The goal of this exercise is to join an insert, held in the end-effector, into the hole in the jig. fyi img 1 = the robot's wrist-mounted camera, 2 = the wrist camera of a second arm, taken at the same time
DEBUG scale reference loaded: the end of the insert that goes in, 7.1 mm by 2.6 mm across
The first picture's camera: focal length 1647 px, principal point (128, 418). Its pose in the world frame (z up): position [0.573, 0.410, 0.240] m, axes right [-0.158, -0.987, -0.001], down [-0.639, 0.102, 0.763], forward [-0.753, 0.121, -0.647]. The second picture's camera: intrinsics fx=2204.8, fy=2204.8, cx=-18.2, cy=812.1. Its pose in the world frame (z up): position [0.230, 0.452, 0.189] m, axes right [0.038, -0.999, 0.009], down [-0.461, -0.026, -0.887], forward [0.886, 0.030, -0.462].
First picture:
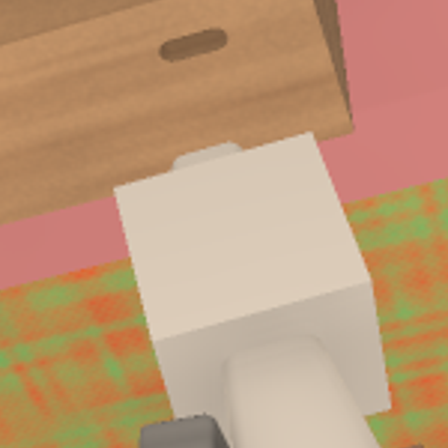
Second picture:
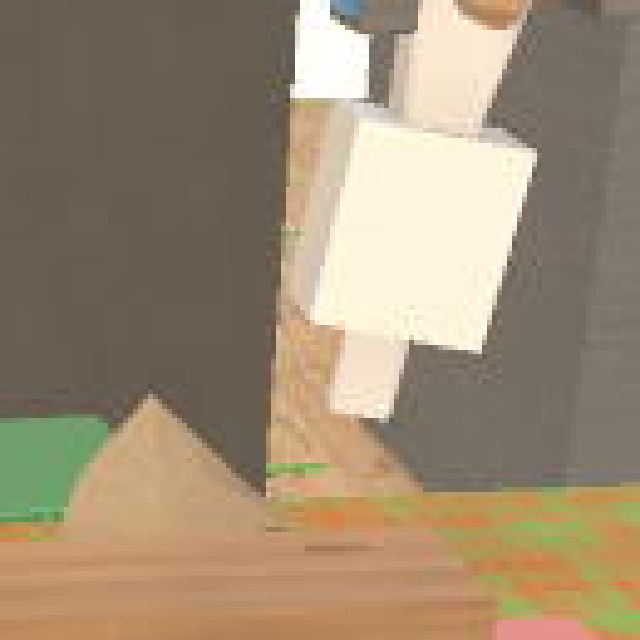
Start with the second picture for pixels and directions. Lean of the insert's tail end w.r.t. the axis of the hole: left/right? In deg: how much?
9.3° right

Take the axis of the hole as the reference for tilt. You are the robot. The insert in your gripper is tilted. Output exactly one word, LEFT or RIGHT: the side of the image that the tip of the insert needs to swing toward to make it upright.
RIGHT

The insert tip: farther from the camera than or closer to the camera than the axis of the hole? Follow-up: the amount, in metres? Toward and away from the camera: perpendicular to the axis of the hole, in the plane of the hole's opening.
0.0013 m closer

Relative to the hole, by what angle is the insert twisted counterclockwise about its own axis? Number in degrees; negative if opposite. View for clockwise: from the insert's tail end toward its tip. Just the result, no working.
-6.7

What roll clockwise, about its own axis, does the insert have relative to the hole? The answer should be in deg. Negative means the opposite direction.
+6.7

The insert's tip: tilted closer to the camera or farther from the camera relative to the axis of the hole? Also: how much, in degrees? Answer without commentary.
3.9° closer

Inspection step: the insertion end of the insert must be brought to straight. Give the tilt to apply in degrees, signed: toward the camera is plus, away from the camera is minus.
-3.9°
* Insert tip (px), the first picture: (206, 158)
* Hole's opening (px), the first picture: (193, 45)
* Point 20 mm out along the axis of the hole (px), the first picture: (198, 173)
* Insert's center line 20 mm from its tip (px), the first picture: (249, 291)
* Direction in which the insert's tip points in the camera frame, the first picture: [-0.16, -0.71, 0.69]
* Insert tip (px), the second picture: (357, 413)
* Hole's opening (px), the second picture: (337, 548)
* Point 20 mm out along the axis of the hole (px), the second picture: (352, 376)
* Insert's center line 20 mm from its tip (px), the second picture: (404, 230)
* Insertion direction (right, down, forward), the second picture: [-0.01, 0.89, 0.46]
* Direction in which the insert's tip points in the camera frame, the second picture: [-0.18, 0.89, 0.42]
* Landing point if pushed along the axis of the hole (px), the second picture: (344, 553)
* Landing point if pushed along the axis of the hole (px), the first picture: (201, 55)

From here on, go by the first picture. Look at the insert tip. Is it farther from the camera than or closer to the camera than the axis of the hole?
Farther

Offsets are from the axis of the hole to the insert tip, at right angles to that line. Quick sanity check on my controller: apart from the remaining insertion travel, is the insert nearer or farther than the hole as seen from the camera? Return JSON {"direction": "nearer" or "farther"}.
{"direction": "farther"}
